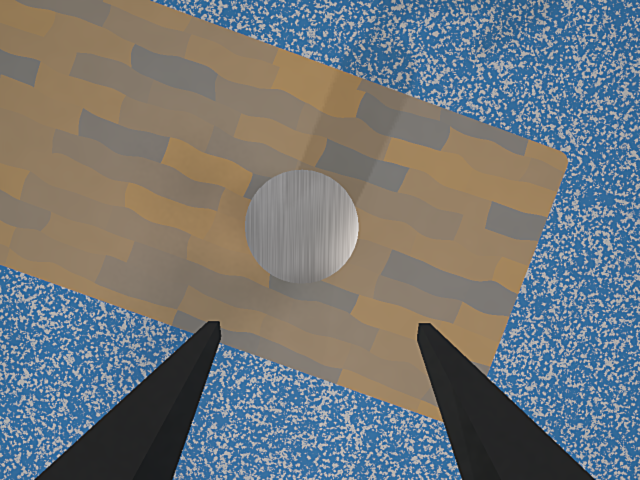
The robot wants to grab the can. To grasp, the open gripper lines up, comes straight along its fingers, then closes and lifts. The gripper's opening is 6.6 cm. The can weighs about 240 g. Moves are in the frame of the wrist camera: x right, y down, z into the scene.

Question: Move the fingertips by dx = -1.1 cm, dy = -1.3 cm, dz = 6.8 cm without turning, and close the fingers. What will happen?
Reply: It slips out as the fingers close.

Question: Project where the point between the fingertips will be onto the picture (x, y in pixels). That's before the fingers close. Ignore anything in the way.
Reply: [299, 272]

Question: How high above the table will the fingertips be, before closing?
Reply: 11.4 cm

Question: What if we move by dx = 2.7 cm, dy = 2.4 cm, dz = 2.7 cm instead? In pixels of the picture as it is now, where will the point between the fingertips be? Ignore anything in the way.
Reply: [385, 372]

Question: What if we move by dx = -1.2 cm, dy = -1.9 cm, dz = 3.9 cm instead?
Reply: [293, 264]

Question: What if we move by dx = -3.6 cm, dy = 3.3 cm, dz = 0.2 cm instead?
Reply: [212, 424]

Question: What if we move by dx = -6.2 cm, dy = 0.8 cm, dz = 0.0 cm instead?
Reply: [133, 352]

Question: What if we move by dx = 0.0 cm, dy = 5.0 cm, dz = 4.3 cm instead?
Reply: [319, 416]

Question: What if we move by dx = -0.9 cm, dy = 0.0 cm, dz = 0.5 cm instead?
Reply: [294, 325]

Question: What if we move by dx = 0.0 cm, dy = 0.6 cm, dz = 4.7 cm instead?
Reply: [319, 316]

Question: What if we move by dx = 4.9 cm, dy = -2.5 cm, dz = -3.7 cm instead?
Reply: [529, 261]
